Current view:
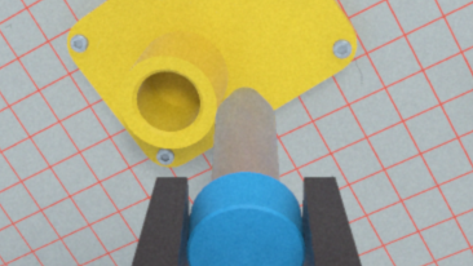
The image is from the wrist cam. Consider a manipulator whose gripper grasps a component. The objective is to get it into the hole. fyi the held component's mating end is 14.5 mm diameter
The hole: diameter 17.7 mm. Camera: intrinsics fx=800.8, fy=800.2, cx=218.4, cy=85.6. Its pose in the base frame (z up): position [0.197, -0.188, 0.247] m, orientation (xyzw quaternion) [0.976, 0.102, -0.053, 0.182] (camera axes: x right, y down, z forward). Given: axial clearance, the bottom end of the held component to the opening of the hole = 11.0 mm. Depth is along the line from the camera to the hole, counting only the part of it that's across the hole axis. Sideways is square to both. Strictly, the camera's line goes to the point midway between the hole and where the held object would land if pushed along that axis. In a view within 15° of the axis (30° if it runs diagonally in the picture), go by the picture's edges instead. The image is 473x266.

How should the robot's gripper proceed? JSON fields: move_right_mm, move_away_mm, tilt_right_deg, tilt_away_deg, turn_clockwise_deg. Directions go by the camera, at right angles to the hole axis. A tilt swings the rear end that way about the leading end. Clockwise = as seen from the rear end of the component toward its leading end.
{"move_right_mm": -18.5, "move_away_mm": 13.6, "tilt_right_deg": -8, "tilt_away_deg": -3, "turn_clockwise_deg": 0}

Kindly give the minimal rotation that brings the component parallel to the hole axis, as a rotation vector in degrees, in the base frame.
[-5, -8, 0]

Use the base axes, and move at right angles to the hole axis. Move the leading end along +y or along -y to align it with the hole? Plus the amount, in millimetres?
-y, 9.7 mm

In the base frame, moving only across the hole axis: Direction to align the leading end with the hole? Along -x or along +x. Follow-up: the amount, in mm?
-x, 20.9 mm

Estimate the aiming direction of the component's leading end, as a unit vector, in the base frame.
[-0.13, 0.08, -0.99]
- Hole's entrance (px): x=167, y=103
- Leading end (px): x=245, y=102
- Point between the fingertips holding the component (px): x=245, y=218
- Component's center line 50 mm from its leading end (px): x=245, y=221
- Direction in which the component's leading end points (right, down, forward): [0.03, -0.44, 0.90]
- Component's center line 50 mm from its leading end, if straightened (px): x=216, y=197
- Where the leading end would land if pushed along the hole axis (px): x=249, y=87
